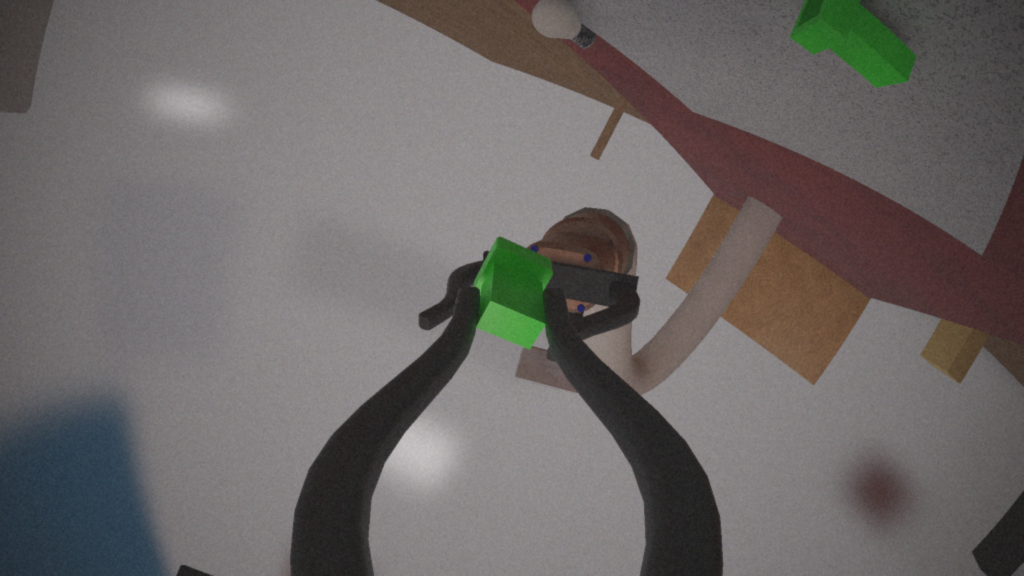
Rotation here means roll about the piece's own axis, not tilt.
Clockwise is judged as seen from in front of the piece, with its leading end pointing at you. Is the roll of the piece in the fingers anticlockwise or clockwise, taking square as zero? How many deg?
Anticlockwise, 25°
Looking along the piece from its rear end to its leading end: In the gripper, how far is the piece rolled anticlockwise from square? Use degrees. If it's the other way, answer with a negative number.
-25
